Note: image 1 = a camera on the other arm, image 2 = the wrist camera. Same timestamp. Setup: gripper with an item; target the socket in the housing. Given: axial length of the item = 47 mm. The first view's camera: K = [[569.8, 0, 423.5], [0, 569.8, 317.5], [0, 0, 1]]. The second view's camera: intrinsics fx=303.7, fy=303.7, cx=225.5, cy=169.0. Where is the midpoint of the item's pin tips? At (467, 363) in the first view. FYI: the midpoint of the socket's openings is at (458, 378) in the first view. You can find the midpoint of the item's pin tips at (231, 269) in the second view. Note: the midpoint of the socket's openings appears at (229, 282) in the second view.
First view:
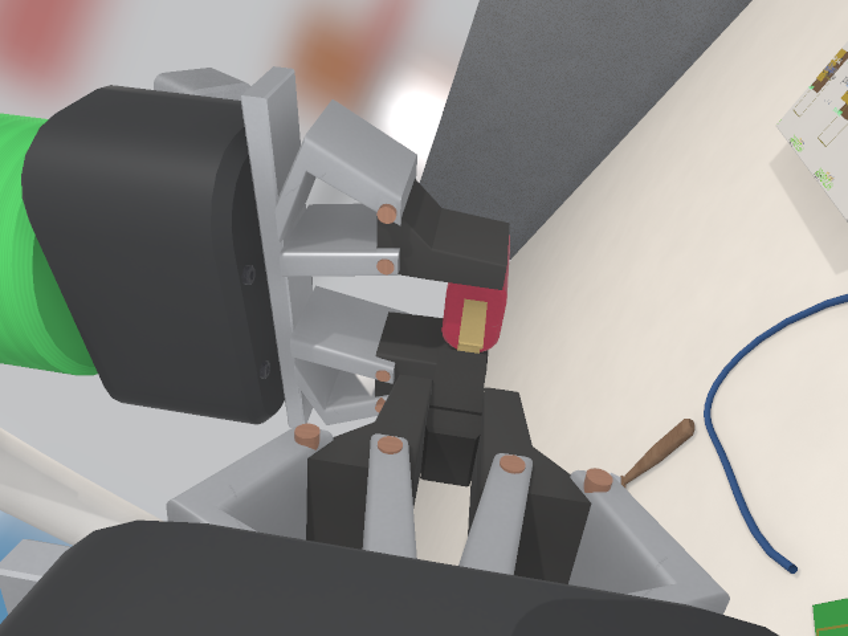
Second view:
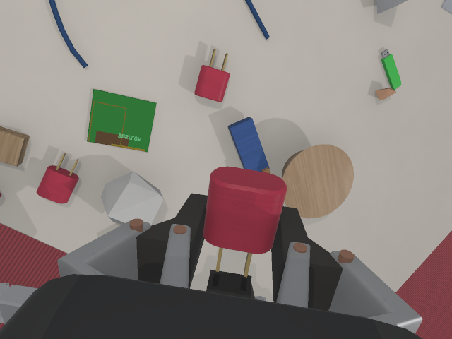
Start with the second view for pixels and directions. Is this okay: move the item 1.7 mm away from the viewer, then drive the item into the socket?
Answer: No. That move goes the wrong way. Tilt the item's rear end 2° to the left, pivoting on its tip. Move the item 1.7 mm toward the viewer. Then guide it straight in.
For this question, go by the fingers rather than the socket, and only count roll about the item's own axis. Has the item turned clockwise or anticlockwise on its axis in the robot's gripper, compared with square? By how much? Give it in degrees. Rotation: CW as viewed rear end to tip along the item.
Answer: 0°
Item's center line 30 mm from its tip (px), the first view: (476, 290)
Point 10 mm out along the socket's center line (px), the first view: (462, 351)
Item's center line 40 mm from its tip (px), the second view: (246, 193)
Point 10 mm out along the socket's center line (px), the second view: (232, 265)
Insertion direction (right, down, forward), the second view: [-0.10, 0.90, 0.43]
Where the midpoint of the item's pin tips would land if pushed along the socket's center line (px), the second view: (230, 279)
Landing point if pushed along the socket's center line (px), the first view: (465, 379)
